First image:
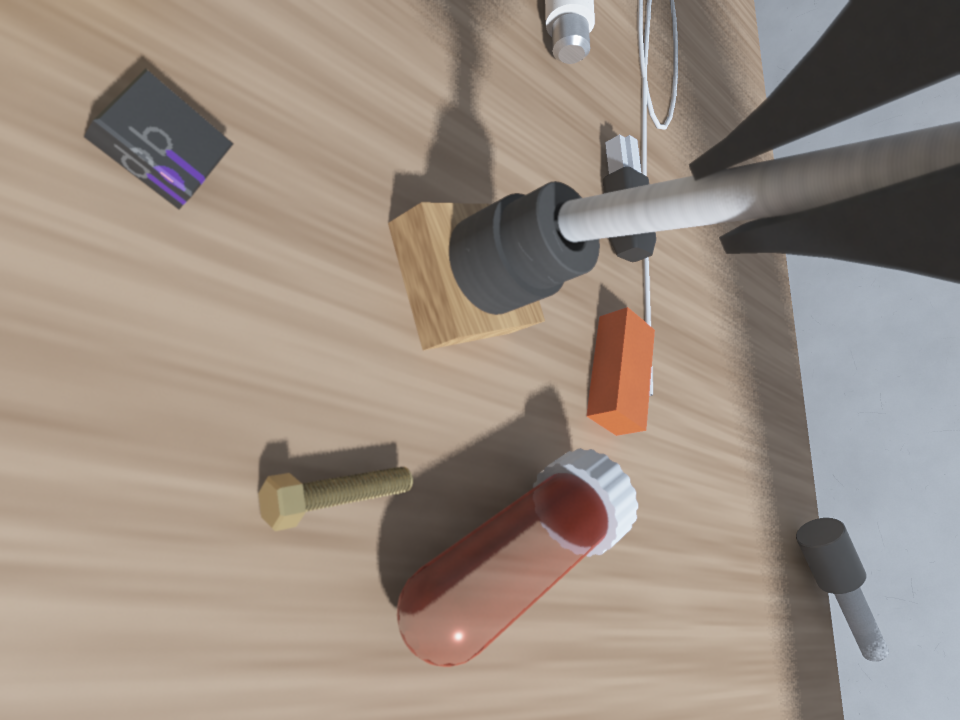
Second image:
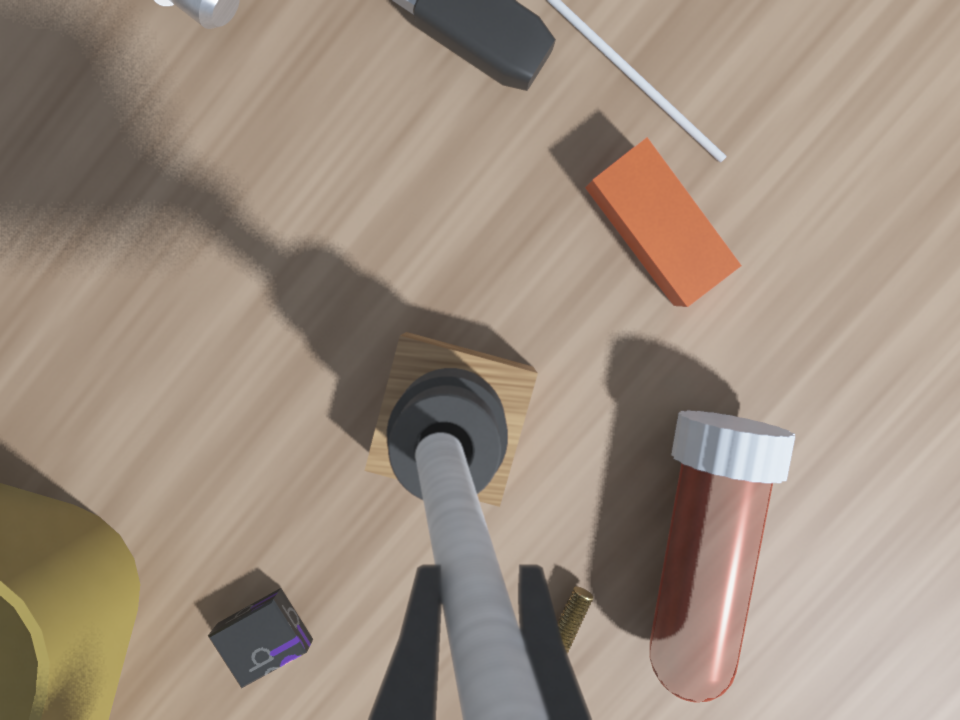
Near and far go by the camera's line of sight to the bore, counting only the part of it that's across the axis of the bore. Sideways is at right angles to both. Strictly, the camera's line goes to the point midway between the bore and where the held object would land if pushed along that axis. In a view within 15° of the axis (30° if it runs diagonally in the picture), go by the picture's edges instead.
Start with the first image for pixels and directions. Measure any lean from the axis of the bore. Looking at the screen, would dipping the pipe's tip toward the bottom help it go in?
Yes
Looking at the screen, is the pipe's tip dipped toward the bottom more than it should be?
No
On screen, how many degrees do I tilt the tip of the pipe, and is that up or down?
11°, down
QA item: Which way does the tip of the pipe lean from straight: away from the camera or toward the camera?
The tip leans 16° away from the camera.
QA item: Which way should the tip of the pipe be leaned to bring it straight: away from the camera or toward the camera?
The tip should be leaned 16° toward the camera.
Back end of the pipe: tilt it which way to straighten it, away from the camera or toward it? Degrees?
Away from the camera, 16°
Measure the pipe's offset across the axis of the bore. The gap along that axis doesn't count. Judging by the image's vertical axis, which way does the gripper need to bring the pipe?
Down
